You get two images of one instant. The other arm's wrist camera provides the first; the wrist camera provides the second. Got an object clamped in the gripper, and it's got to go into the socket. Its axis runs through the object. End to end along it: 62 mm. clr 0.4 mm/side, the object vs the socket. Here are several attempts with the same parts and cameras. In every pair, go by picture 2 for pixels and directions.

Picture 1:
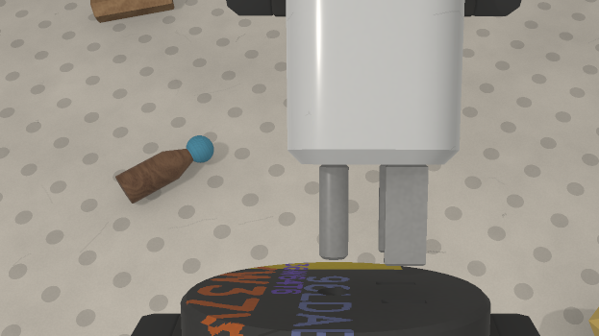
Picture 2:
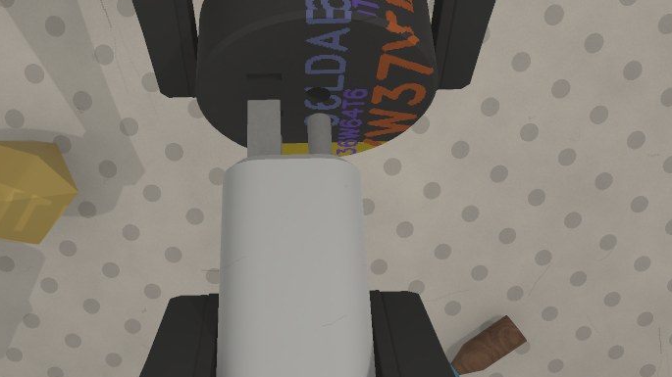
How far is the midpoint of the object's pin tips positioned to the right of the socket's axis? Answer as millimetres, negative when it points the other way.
0.0
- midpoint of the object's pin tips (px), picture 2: (290, 118)
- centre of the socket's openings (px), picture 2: (290, 95)
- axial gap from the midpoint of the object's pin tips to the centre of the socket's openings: 5.7 mm

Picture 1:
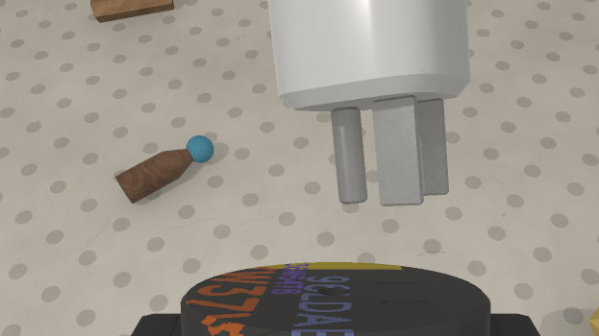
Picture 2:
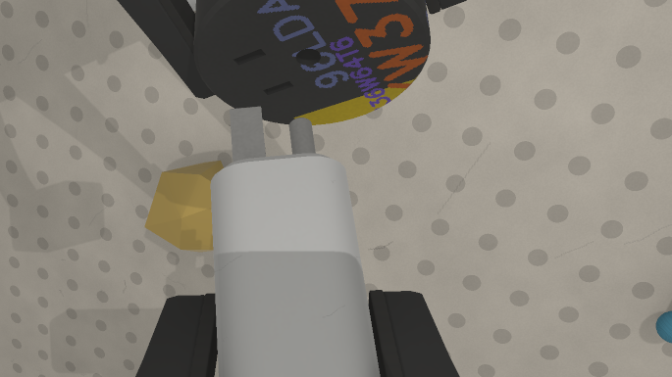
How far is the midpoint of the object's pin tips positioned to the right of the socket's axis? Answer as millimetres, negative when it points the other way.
-2.8
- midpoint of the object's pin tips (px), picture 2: (272, 125)
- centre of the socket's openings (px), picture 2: (284, 66)
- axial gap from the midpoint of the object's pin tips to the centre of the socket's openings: 15.2 mm

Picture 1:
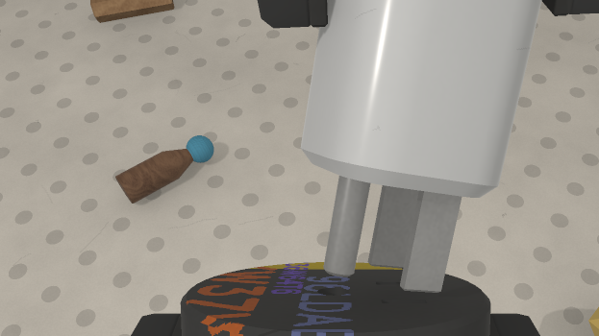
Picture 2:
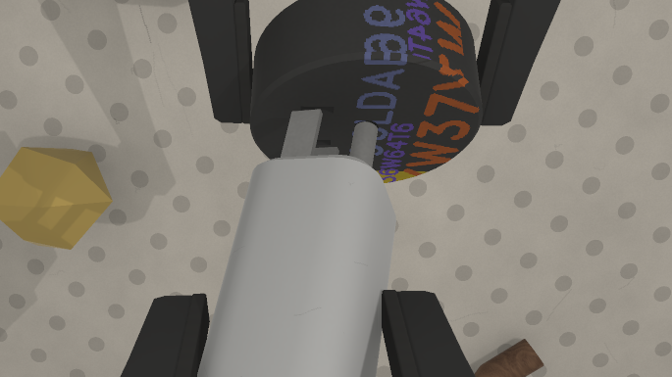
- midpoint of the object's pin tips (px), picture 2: (339, 129)
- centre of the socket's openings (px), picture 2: (339, 127)
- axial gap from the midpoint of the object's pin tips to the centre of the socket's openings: 3.7 mm

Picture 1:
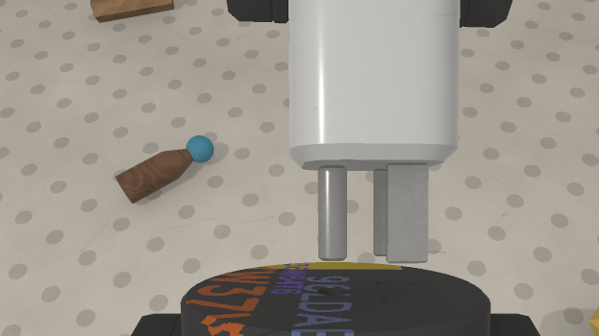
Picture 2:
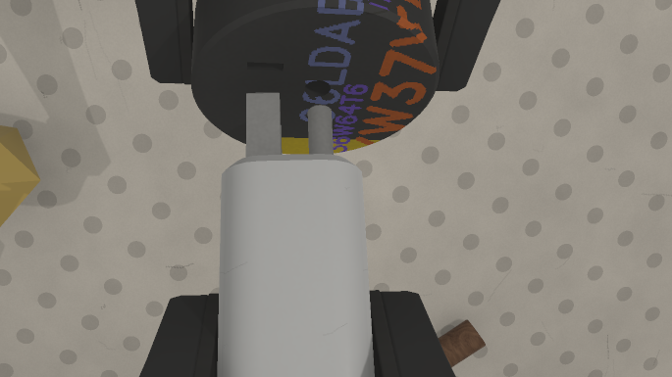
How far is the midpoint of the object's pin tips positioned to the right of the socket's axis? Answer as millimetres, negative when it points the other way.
0.2
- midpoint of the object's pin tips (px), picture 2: (290, 109)
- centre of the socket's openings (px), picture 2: (289, 87)
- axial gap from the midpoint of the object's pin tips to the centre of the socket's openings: 5.4 mm

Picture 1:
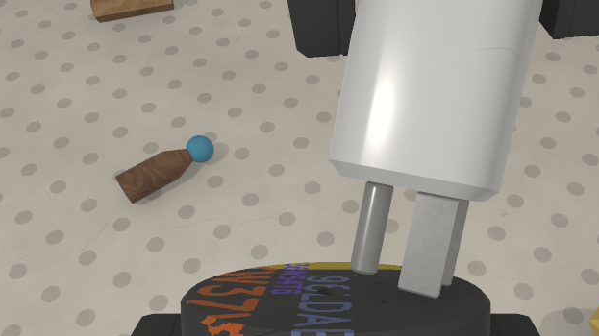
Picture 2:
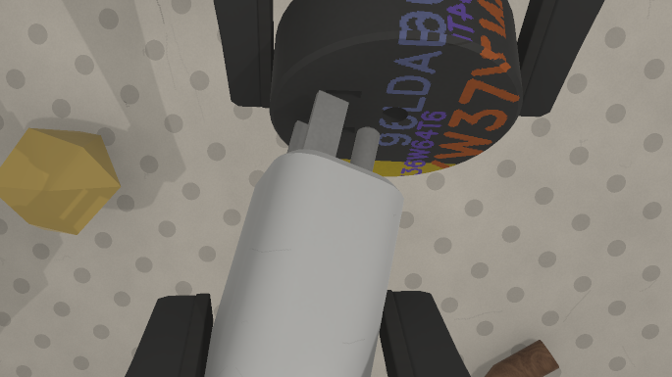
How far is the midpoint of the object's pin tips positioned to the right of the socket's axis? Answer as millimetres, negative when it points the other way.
-4.5
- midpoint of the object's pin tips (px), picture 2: (343, 121)
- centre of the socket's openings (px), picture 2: (365, 113)
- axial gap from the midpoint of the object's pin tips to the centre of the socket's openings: 2.0 mm

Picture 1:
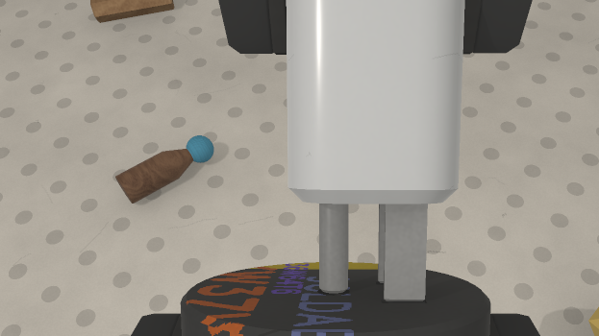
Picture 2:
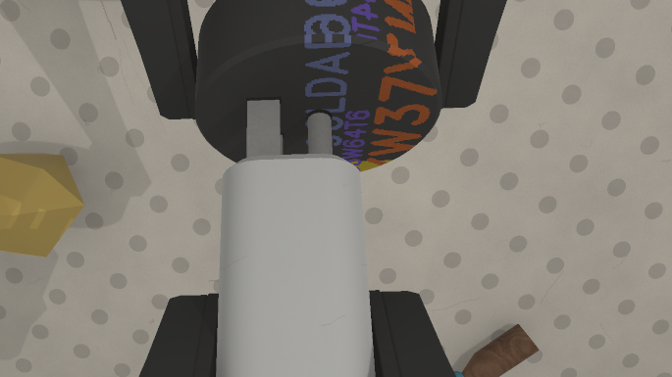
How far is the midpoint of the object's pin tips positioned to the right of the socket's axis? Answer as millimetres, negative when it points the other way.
0.0
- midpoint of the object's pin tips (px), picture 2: (290, 118)
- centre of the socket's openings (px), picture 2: (290, 117)
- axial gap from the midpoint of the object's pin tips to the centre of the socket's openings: 0.1 mm
